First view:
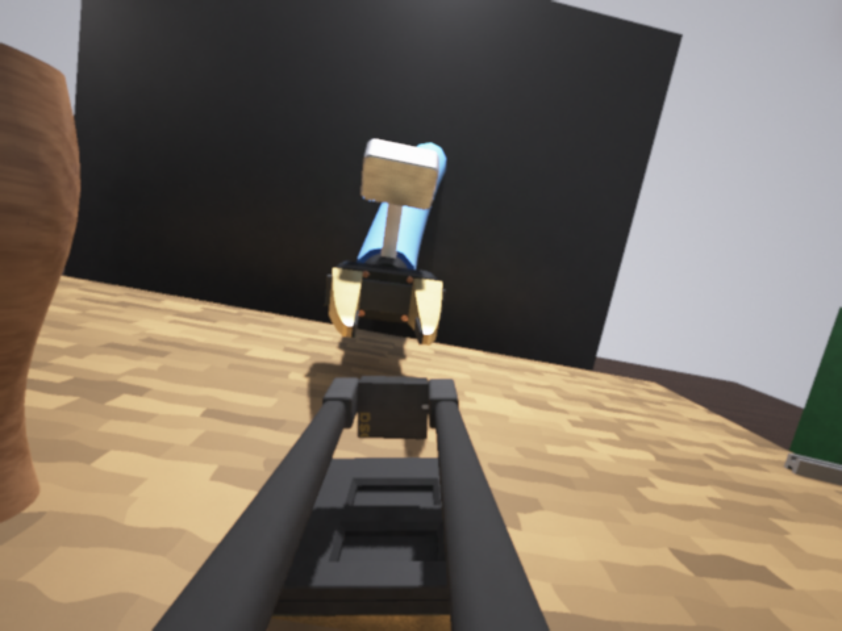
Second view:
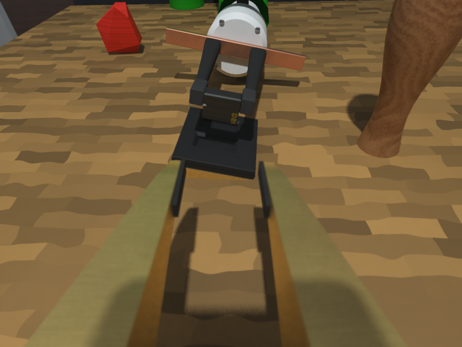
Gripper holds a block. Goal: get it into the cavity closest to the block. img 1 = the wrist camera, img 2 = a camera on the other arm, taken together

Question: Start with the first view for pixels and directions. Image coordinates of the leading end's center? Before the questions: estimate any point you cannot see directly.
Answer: [392, 435]
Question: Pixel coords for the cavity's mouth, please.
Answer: [394, 490]
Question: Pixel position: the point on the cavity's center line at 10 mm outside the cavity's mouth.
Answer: [394, 465]
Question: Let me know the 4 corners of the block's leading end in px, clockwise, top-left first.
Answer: [362, 431], [424, 432], [425, 439], [359, 438]
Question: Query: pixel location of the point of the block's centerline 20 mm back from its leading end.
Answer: [393, 380]
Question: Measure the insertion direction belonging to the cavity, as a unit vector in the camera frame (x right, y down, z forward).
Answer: [0.00, 0.99, 0.15]
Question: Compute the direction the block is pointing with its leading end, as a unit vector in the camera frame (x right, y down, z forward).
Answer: [-0.02, 1.00, 0.06]
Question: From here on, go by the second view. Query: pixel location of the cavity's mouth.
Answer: [215, 142]
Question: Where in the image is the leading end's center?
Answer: [220, 118]
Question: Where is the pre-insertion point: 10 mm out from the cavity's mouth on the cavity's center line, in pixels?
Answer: [217, 131]
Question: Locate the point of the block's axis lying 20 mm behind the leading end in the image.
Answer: [223, 94]
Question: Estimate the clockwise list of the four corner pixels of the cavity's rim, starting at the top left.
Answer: [198, 133], [235, 140], [234, 151], [195, 144]
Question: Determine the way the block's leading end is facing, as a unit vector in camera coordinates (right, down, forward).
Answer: [-0.13, 0.64, 0.75]
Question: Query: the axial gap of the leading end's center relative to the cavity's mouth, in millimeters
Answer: 21.8 mm
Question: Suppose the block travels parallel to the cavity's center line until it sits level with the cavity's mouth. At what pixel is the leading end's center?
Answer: [216, 142]
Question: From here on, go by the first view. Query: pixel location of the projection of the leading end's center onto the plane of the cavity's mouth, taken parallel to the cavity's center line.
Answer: [393, 491]
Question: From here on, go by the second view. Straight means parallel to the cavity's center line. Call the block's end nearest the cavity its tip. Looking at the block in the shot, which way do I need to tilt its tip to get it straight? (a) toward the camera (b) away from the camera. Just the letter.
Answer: a
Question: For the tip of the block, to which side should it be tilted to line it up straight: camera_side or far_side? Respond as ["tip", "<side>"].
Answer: ["tip", "camera_side"]
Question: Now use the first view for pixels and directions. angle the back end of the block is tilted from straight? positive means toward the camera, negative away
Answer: -5°
